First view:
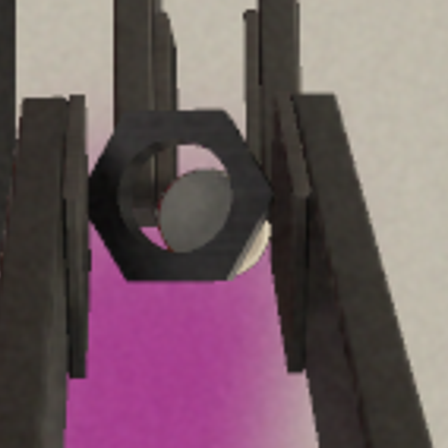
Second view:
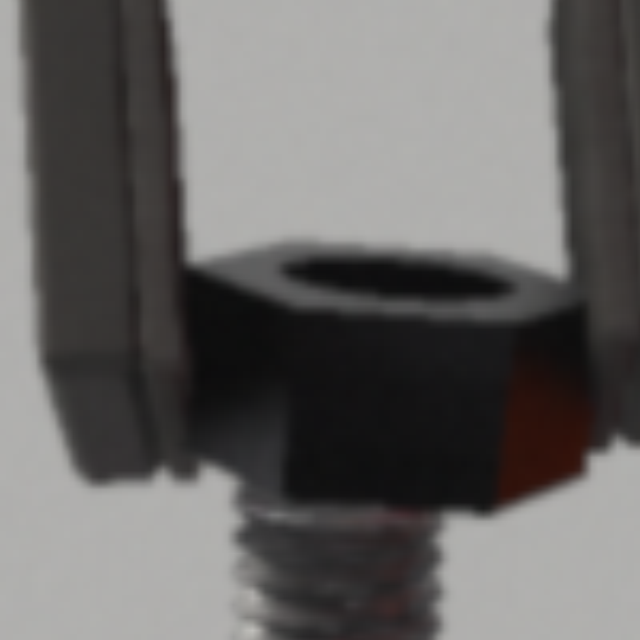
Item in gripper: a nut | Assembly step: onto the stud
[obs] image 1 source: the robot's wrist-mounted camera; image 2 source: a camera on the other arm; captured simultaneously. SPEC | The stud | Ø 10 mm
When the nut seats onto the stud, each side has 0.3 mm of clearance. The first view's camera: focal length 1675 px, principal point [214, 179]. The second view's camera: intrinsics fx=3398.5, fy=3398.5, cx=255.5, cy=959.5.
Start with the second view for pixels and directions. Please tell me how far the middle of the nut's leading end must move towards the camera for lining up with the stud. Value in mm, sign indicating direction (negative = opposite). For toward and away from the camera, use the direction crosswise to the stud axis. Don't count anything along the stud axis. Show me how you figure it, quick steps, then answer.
Leading end at [381, 468], stud at [338, 485]
Gap along the axis ≈ 1.2 mm
Pushed straight on, it lands at [381, 495]
Its miss has a component of 9.5 px towards the camera
Scale that way ≈ 5.37 px/mm
Offset = 9.5 / 5.37 = 1.8 mm
Final answer: -1.8
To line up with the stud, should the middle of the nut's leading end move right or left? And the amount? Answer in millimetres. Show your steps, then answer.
Leading end at [381, 468], stud at [338, 485]
Gap along the axis ≈ 1.2 mm
Pushed straight on, it lands at [381, 495]
Its miss has a component of 42.5 px right
Scale that way ≈ 22.13 px/mm
Offset = 42.5 / 22.13 = 1.9 mm
Final answer: 1.9 mm left
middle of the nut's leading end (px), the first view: [185, 198]
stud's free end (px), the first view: [205, 217]
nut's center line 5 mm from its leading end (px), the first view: [179, 197]
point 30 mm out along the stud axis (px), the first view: [192, 208]
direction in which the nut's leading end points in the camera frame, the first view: [0.10, 0.04, 0.99]
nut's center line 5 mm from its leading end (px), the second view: [391, 357]
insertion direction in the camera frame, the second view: [0.00, 0.93, 0.37]
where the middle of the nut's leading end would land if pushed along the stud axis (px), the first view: [185, 199]
